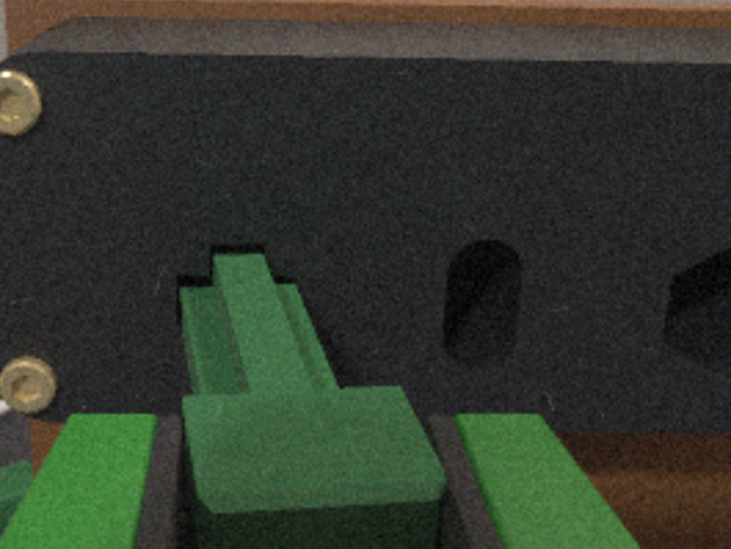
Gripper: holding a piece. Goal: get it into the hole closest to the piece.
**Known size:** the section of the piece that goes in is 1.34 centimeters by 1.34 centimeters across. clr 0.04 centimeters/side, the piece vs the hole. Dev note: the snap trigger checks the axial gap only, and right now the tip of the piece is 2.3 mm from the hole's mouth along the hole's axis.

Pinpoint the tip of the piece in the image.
(238, 308)
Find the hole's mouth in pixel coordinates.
(236, 302)
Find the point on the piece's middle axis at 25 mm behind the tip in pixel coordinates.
(266, 405)
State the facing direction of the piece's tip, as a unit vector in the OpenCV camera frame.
[-0.12, -0.47, 0.88]
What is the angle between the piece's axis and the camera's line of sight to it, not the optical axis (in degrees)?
24
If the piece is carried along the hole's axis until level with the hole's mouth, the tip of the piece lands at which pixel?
(238, 302)
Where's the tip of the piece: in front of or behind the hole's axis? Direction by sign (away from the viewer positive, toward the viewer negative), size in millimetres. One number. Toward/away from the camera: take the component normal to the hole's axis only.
0.0
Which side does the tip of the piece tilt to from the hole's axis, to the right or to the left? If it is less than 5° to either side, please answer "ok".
Left
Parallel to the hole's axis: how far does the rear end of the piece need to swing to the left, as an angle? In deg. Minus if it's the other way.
7
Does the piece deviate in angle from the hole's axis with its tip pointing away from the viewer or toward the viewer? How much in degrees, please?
4° toward
